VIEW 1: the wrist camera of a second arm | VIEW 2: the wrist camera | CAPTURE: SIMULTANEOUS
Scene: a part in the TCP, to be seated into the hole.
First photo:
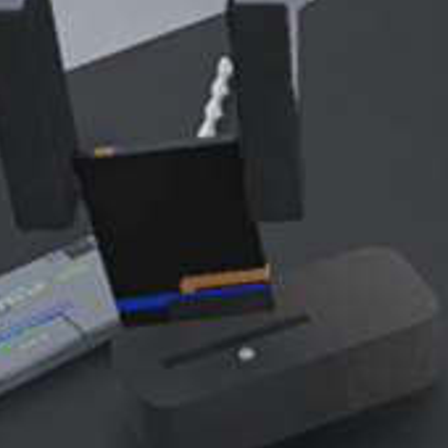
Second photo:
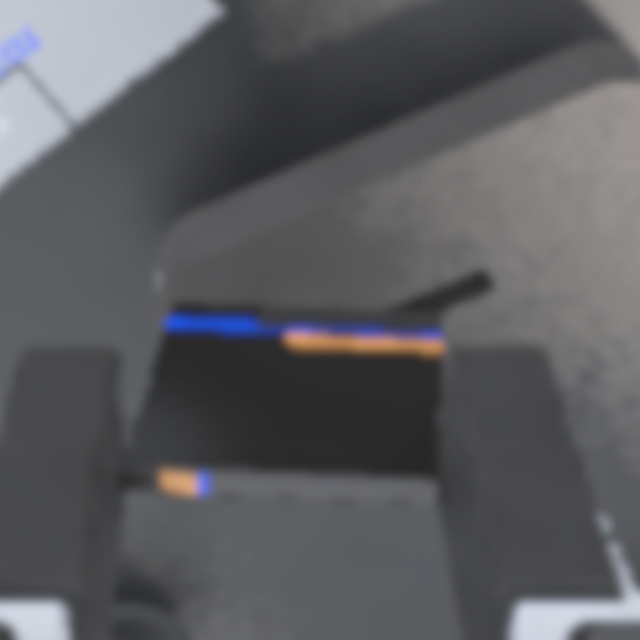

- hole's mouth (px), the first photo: (236, 340)
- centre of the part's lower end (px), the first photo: (199, 316)
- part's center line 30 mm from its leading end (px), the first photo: (156, 157)
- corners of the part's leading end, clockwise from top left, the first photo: (124, 321), (275, 303), (275, 311), (122, 329)
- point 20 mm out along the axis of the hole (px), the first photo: (222, 237)
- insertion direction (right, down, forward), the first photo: [-0.01, 0.77, 0.63]
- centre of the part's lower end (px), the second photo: (307, 316)
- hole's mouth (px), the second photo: (367, 330)
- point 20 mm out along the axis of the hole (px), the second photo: (378, 426)
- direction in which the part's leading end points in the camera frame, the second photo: [0.10, -0.40, 0.91]
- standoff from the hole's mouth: 3.1 mm
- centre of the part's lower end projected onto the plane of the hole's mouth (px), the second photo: (306, 303)
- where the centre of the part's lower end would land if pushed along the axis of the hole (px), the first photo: (201, 331)

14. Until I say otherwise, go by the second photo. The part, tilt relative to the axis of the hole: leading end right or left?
right

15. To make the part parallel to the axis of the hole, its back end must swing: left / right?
right

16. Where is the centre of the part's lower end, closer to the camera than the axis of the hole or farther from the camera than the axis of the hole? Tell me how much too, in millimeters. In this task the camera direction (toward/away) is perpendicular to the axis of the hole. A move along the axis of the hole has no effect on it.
closer, 3.1 mm

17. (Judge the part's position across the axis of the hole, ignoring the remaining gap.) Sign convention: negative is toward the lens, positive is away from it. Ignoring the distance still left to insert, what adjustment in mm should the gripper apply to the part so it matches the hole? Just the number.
3.1

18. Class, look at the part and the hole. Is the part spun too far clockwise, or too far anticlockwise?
clockwise

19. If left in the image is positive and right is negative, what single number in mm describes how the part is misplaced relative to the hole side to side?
+5.3 mm

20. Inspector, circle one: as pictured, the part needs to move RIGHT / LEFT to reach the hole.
Right
